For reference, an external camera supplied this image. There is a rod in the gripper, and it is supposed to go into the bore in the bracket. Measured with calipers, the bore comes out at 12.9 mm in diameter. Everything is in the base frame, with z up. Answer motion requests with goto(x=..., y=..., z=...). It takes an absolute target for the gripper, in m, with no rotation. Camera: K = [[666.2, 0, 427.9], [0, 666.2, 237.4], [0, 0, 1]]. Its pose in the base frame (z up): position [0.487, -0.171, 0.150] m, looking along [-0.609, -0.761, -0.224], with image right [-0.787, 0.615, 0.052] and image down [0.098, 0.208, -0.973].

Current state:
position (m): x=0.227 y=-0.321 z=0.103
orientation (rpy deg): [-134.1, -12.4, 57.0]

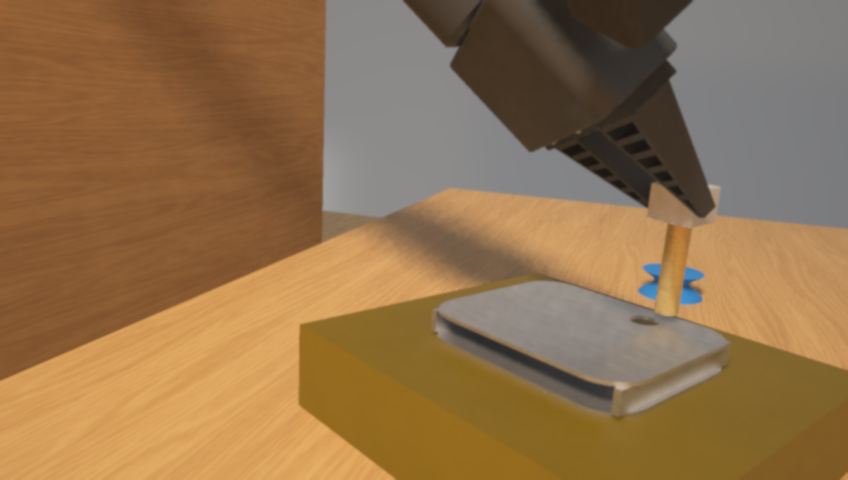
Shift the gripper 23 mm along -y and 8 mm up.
goto(x=0.227, y=-0.344, z=0.111)
